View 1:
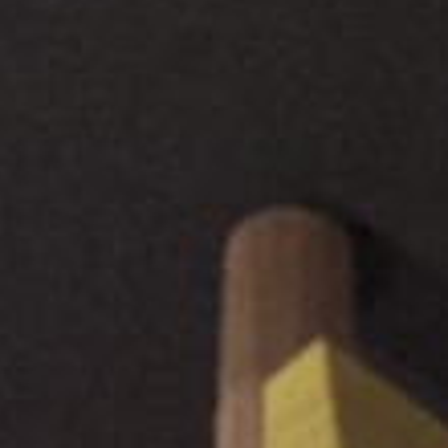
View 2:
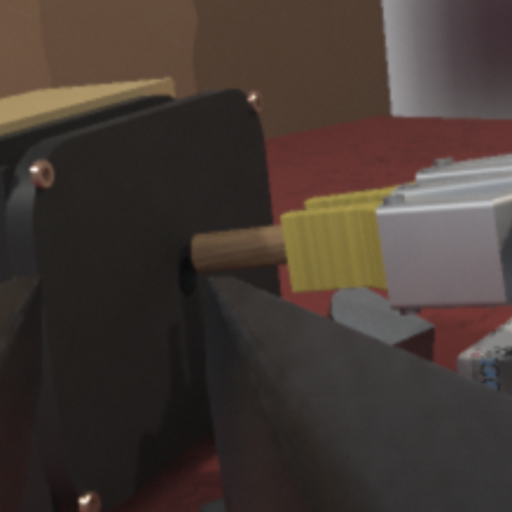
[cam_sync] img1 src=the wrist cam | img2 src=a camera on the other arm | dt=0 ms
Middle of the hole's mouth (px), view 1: x=336, y=266
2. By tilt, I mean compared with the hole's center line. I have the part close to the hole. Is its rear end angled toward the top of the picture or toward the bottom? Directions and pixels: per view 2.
Top
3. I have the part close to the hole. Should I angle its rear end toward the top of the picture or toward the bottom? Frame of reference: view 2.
Bottom
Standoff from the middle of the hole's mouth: 3.4 mm
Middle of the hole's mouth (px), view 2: x=187, y=276
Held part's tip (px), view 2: x=198, y=253
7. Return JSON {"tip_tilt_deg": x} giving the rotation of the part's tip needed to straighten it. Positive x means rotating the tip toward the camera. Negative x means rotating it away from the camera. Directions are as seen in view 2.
{"tip_tilt_deg": -5}
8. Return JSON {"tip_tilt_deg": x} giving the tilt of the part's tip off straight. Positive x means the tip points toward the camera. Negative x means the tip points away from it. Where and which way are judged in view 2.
{"tip_tilt_deg": 5}
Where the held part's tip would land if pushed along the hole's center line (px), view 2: x=186, y=254
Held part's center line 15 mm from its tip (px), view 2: x=256, y=247
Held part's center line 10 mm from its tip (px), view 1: x=288, y=345
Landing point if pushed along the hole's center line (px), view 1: x=289, y=225
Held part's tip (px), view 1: x=289, y=257
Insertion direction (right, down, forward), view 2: [-0.86, 0.01, 0.51]
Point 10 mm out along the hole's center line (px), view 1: x=336, y=363
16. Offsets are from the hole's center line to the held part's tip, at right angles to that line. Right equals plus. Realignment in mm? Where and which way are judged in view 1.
3.6 mm
